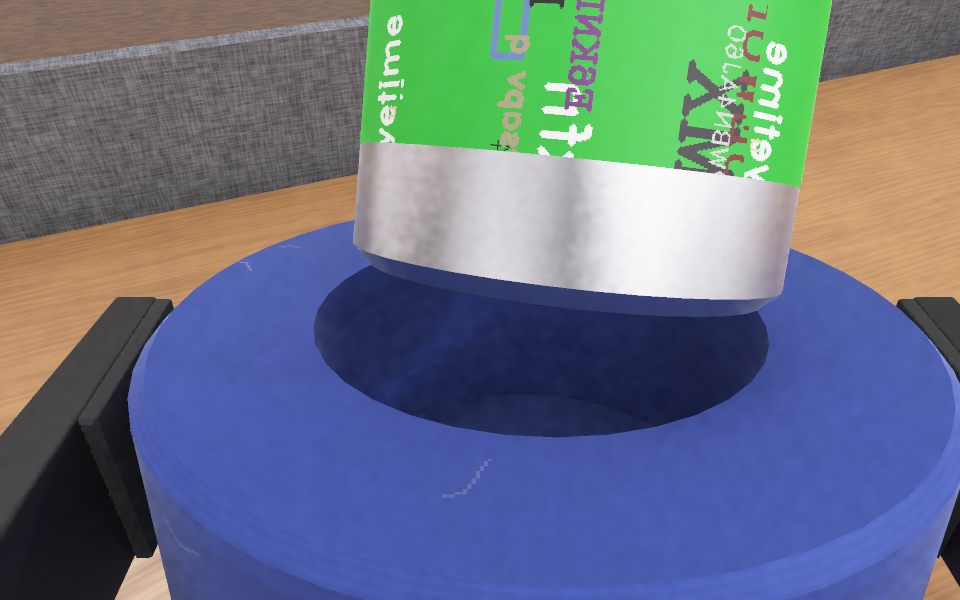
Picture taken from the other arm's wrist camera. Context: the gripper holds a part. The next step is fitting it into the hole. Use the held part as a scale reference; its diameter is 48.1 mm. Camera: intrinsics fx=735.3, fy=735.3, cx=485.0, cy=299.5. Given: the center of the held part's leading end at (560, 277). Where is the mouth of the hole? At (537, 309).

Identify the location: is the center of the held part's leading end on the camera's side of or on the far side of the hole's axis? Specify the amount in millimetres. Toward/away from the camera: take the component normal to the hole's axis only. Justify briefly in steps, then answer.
Leading end at (560, 277), hole at (537, 309)
Gap along the axis ≈ 6.4 mm
Pushed straight in, it lands at (558, 326)
Its miss has a component of 16.4 px towards the camera
Scale that way ≈ 3.53 px/mm
Offset = 16.4 / 3.53 = 4.6 mm
So: Camera's side, 4.6 mm
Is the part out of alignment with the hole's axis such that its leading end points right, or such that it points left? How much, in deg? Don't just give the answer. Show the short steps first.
Leading end at (560, 277)
20 mm back along its center line: (581, 102)
If it were straight, that would be at (568, 102)
The difference has a component of 14.5 px right
At about 9.23 px/mm, that's 14.5 / 9.23 = 1.6 mm
Its rear end leans asin(1.6 / 20) = 5° that way, so its leading end points left
So: Left, 5 degrees
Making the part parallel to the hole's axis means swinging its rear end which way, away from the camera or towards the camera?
Towards
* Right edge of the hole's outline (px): (761, 318)
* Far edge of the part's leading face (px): (555, 259)
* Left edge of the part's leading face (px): (375, 256)
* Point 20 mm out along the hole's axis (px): (542, 152)
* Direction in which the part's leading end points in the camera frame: [-0.10, 0.98, 0.16]
